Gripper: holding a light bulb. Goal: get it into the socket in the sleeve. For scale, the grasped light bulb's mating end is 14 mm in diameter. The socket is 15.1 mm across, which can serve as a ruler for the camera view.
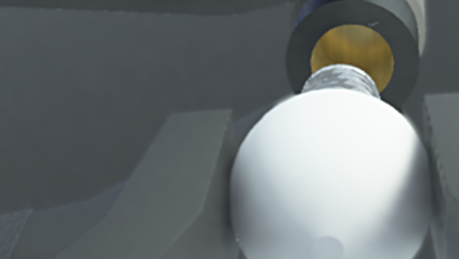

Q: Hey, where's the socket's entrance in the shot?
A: [352, 63]
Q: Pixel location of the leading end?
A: [339, 100]
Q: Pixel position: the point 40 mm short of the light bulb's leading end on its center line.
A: [329, 229]
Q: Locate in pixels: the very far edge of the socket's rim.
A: [345, 101]
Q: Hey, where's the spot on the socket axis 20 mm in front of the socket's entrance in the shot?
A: [344, 111]
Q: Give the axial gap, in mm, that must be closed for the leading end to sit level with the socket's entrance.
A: 10.0 mm
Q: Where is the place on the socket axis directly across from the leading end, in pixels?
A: [348, 86]
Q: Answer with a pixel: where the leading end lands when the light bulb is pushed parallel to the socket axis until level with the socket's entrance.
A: [344, 77]
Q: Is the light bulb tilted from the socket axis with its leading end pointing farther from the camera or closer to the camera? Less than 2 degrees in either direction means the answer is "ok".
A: ok
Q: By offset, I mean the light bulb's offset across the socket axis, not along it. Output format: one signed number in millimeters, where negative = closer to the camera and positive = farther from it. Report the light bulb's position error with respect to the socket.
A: 2.9
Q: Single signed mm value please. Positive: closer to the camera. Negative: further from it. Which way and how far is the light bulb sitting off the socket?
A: -2.9
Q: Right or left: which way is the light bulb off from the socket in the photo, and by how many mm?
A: Left, 1.1 mm
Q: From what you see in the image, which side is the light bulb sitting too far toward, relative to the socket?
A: The left
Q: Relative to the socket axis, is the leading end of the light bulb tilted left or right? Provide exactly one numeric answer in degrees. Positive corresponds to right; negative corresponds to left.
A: -2
